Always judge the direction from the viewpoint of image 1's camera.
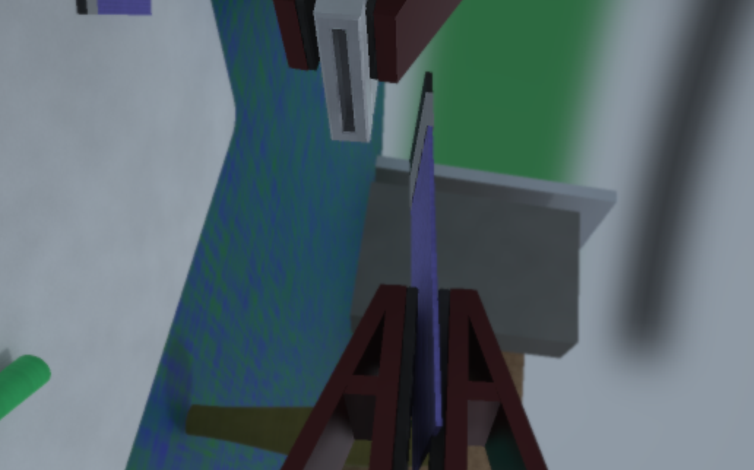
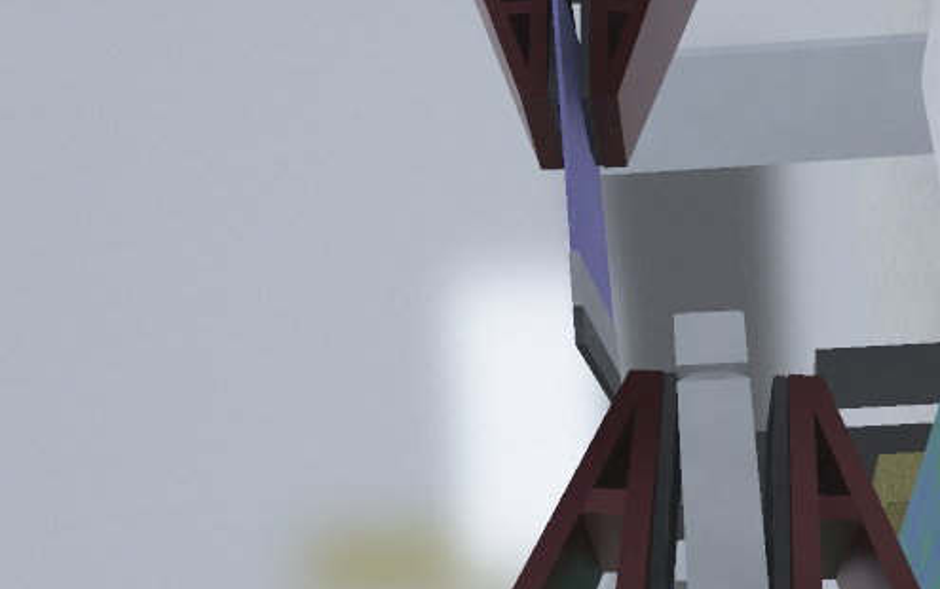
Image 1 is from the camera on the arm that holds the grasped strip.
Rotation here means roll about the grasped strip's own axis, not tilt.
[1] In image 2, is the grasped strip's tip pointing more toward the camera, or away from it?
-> Toward

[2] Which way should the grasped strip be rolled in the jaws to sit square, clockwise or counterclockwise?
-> Counterclockwise
